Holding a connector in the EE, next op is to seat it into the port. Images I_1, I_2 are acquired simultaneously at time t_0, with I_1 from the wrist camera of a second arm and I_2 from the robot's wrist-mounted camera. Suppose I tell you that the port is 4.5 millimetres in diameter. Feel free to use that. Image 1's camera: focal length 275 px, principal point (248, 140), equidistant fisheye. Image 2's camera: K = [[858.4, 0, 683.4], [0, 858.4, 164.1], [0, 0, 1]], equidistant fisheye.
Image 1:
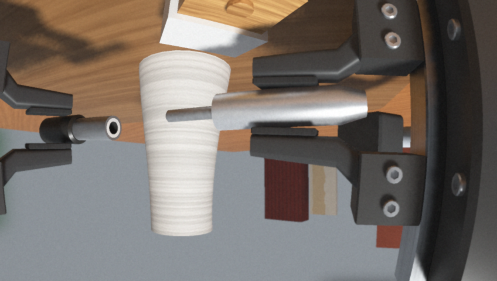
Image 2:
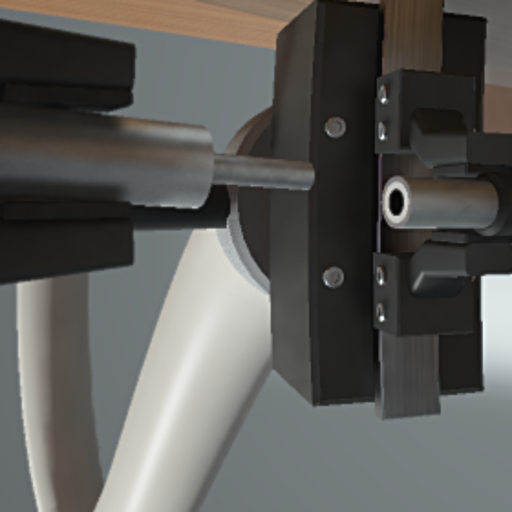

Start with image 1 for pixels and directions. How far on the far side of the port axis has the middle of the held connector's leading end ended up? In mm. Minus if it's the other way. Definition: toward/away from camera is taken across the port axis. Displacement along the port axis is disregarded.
5.5

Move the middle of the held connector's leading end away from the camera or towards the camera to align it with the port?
towards

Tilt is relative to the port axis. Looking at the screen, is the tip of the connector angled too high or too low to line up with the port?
Too low

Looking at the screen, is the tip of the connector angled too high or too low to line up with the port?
Too low
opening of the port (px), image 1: (113, 127)
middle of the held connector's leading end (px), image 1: (167, 116)
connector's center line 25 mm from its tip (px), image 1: (241, 110)
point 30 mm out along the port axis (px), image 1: (187, 125)
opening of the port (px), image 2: (396, 202)
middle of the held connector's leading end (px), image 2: (310, 176)
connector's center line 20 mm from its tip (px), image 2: (184, 165)
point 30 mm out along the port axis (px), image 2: (230, 198)
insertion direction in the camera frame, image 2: [0.57, 0.04, 0.82]
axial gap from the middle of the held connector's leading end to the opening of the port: 19.5 mm
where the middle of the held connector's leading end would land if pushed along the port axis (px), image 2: (416, 180)
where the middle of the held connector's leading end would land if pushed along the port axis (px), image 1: (123, 118)

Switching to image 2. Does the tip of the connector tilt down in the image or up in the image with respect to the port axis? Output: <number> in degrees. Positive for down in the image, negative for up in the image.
2

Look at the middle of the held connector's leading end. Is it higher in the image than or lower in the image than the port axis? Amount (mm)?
3.5 mm higher

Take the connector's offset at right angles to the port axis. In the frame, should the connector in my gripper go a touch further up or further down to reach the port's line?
down
